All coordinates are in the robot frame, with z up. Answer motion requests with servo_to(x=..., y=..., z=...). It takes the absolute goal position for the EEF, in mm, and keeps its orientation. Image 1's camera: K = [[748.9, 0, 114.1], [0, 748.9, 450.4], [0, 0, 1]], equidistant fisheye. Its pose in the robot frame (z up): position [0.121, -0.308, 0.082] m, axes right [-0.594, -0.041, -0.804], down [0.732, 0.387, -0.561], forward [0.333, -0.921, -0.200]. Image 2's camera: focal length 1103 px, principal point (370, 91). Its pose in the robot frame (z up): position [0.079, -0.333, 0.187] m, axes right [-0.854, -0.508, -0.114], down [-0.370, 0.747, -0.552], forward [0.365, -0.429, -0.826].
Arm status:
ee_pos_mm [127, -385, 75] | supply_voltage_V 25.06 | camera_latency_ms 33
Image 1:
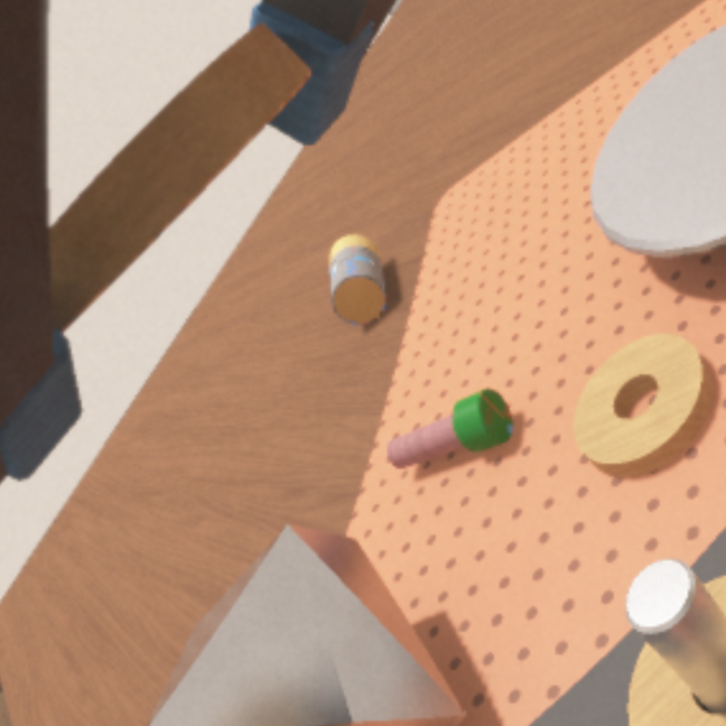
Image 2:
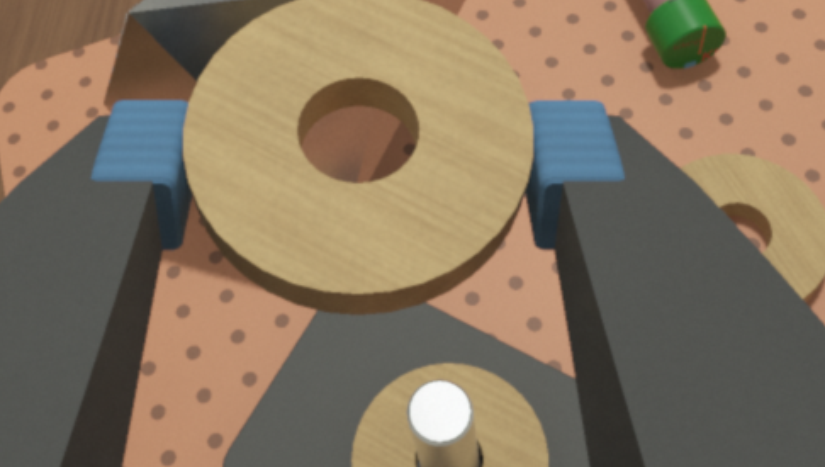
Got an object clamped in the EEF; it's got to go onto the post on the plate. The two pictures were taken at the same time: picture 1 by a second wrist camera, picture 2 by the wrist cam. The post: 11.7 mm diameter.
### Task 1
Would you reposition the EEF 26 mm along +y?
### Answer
servo_to(x=127, y=-359, z=75)
